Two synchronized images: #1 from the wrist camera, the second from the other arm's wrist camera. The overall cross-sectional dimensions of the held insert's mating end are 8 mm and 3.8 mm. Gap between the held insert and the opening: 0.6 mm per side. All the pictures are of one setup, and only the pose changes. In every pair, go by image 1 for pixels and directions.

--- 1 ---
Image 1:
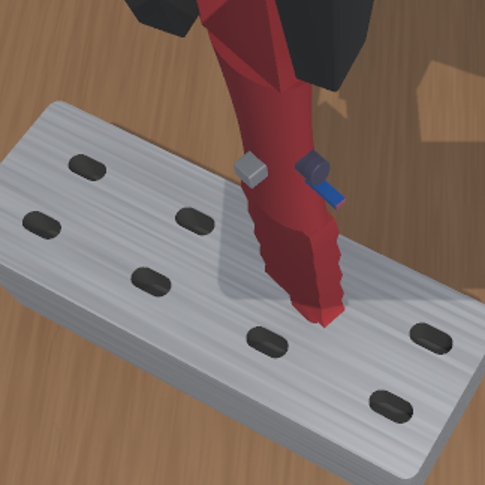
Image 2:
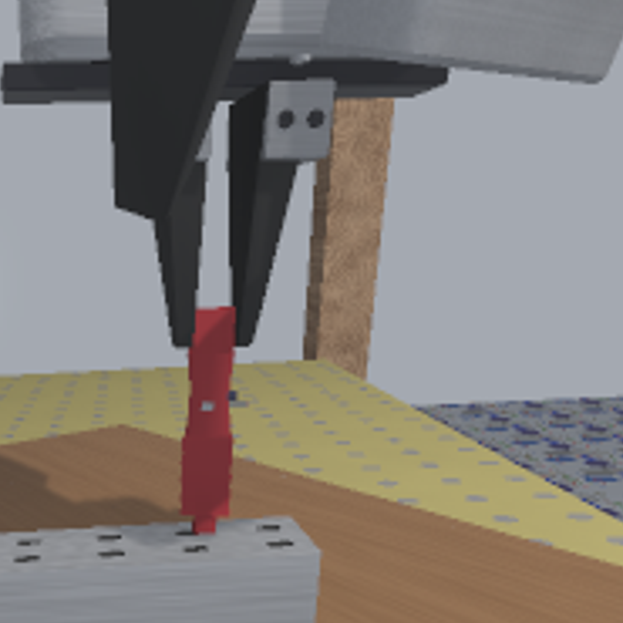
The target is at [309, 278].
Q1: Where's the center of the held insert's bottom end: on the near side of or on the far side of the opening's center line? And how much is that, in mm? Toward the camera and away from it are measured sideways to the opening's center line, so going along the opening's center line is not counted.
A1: Near side, 8.1 mm
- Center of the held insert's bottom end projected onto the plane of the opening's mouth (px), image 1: [309, 314]

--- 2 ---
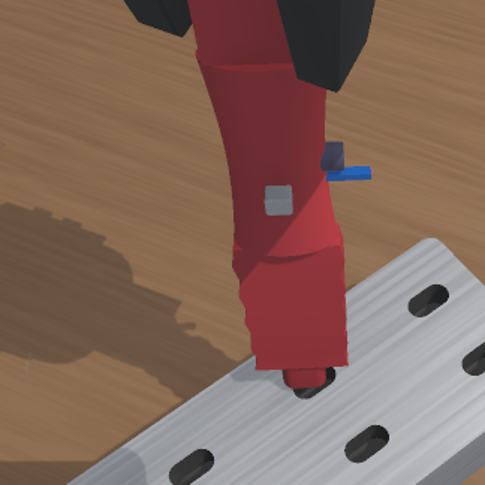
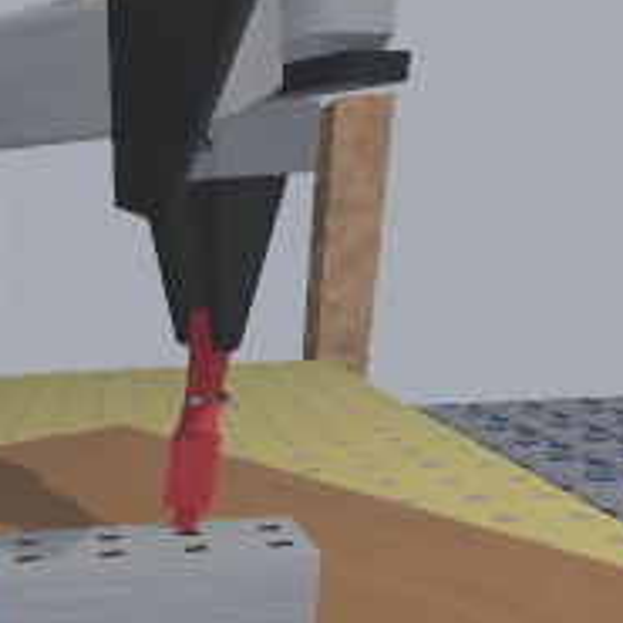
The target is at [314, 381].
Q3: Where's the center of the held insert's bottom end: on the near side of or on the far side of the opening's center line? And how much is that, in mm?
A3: Near side, 0.2 mm
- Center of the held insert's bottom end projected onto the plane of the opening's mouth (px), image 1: [306, 384]

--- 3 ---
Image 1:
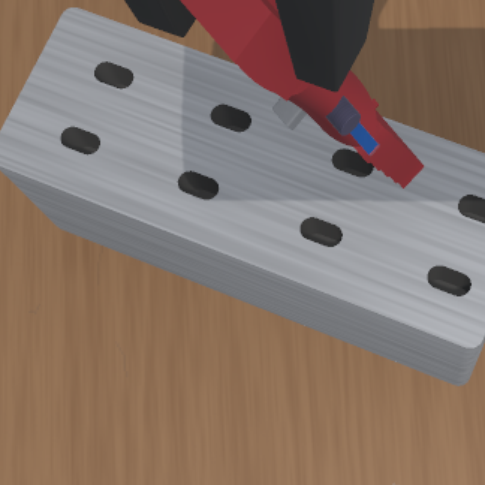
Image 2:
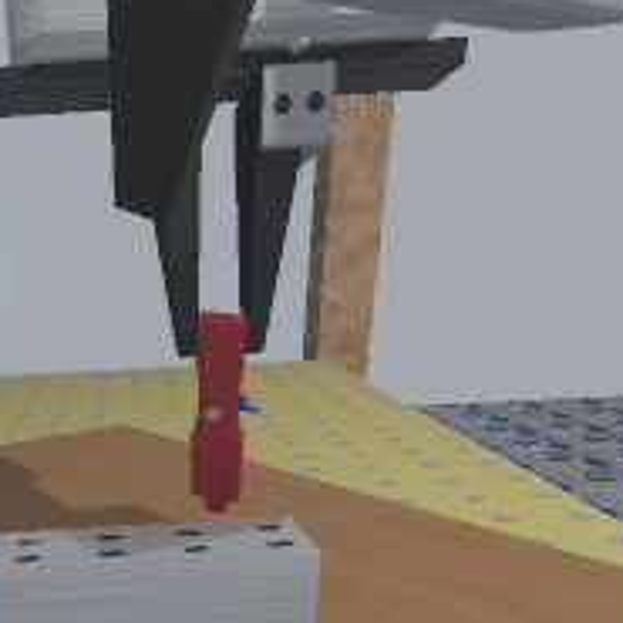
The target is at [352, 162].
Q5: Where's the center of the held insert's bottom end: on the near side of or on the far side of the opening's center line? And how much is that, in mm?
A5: Near side, 4.0 mm
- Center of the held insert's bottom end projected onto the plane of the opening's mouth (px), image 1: [394, 177]

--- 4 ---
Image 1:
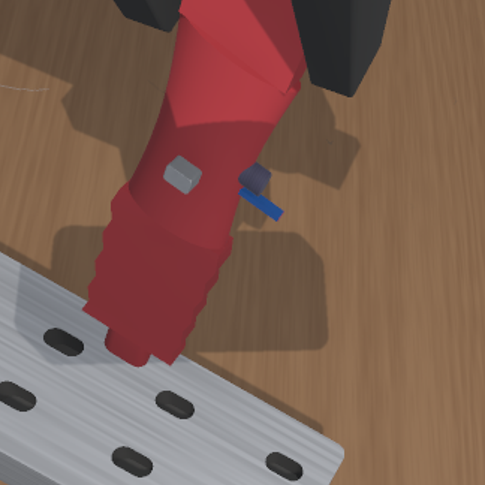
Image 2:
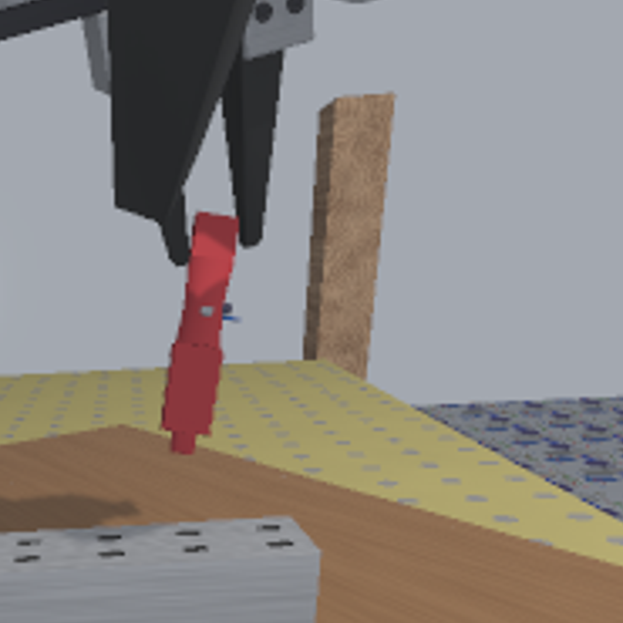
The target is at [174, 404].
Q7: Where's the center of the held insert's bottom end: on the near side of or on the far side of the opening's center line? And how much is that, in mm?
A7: Near side, 4.7 mm
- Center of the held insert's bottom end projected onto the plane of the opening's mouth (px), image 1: [137, 426]

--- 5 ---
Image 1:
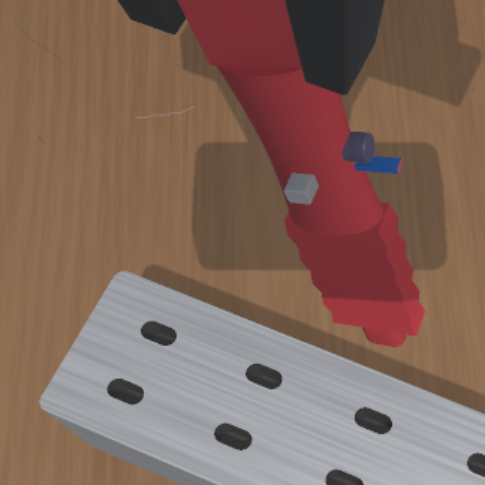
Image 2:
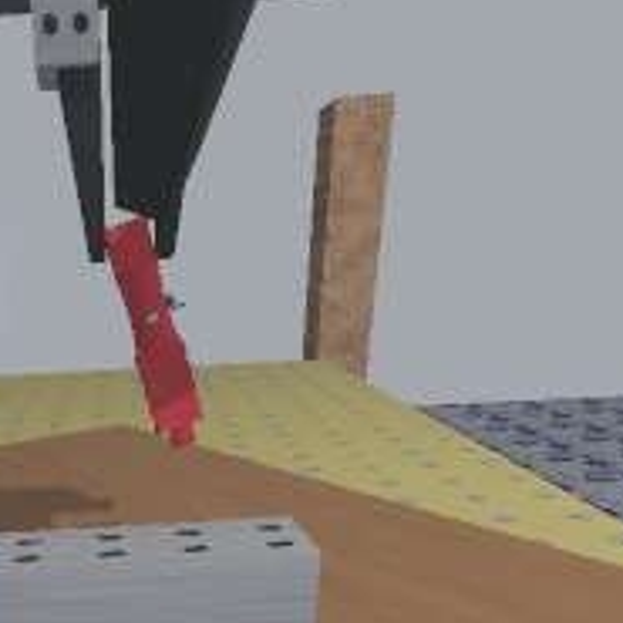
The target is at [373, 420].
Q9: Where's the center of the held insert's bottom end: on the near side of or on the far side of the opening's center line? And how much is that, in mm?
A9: Far side, 6.2 mm
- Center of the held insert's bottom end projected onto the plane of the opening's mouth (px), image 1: [383, 396]
